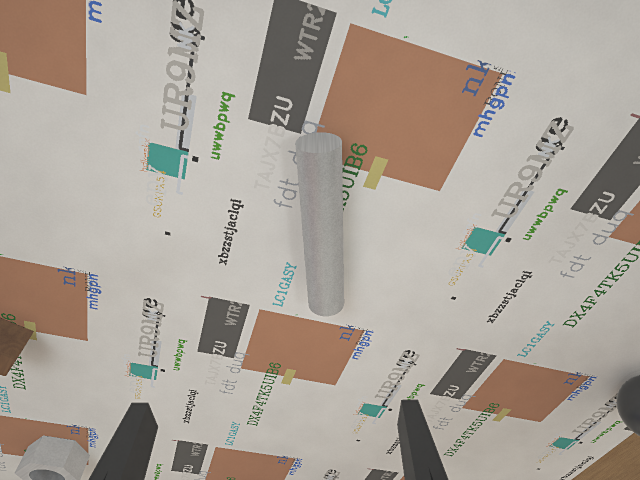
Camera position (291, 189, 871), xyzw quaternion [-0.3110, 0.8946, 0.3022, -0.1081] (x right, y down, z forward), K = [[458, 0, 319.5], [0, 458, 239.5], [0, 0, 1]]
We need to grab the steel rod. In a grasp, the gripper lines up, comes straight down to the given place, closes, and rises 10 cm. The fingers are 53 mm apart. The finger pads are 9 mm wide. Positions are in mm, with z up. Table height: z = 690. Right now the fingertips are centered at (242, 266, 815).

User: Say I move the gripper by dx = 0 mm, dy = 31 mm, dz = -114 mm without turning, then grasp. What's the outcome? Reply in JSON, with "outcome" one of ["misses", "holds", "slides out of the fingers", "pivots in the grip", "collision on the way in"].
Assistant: {"outcome": "collision on the way in"}

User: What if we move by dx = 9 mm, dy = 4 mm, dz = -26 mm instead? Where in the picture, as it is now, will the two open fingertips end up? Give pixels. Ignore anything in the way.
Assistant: (143, 317) and (347, 315)

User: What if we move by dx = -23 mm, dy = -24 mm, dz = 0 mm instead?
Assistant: (305, 402) and (557, 400)

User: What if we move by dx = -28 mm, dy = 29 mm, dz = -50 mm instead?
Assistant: (229, 351) and (378, 350)

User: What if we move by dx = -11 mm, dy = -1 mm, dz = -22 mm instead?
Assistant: (219, 350) and (421, 348)

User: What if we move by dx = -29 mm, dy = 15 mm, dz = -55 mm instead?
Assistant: (254, 318) and (405, 317)
